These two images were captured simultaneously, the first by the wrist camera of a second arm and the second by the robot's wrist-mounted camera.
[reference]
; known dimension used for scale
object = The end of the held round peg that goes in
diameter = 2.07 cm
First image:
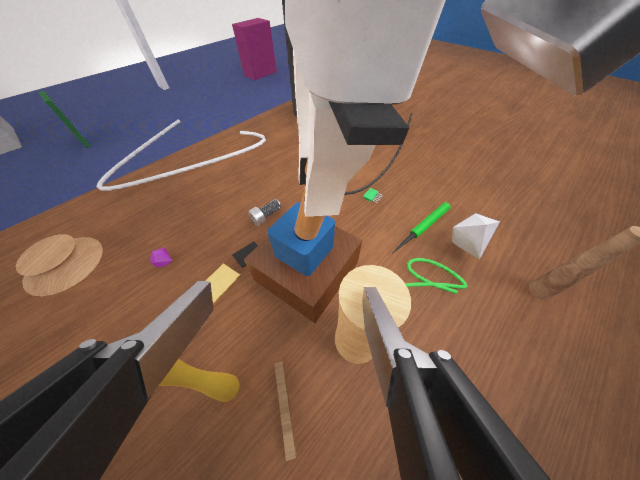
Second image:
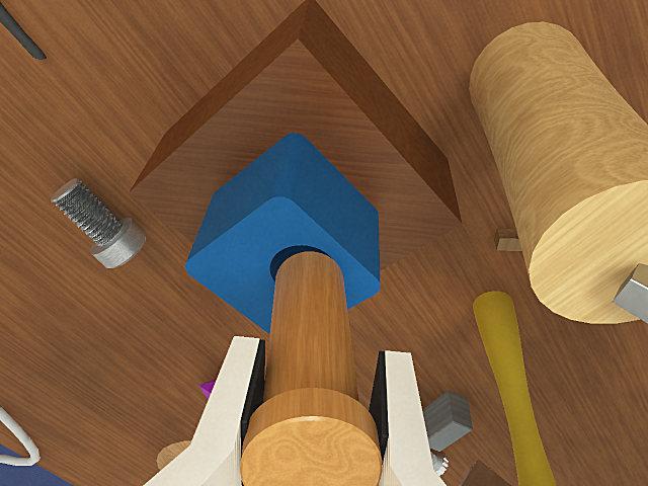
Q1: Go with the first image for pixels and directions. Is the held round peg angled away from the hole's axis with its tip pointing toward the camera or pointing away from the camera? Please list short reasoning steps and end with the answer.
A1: Tip at [306, 230]
10 mm back along its center line: [308, 223]
If it were straight, that would be at [305, 222]
The difference has a component of 0.6 px toward the camera
At about 0.91 px/mm, that's 0.6 / 0.91 = 0.7 mm
Its back end leans asin(0.7 / 10) = 4° that way, so its tip points away from the camera
=> Away

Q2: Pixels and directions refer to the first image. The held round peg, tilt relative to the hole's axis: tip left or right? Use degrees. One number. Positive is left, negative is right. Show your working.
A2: Tip at [306, 230]
10 mm back along its center line: [308, 223]
If it were straight, that would be at [305, 222]
The difference has a component of 3.0 px right
At about 1.2 px/mm, that's 3.0 / 1.2 = 2.5 mm
Its back end leans asin(2.5 / 10) = 14° that way, so its tip points left
=> 14
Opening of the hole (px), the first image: [306, 231]
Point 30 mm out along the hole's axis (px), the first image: [303, 207]
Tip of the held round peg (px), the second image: [309, 281]
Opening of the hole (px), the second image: [303, 271]
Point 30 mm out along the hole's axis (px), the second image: [293, 347]
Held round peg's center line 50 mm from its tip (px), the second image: [310, 394]
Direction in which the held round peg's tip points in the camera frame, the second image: [-0.03, -0.43, 0.90]
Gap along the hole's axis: 4.5 mm
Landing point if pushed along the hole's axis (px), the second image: [310, 271]
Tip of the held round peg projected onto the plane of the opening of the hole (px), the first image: [306, 233]

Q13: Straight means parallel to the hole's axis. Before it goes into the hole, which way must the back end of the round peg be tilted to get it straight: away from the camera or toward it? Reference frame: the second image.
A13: The back end must be tilted 15° away from the camera.

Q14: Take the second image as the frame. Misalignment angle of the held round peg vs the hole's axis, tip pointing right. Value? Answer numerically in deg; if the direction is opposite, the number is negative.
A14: -4

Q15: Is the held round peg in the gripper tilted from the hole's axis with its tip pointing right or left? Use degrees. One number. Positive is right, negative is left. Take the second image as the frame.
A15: -4
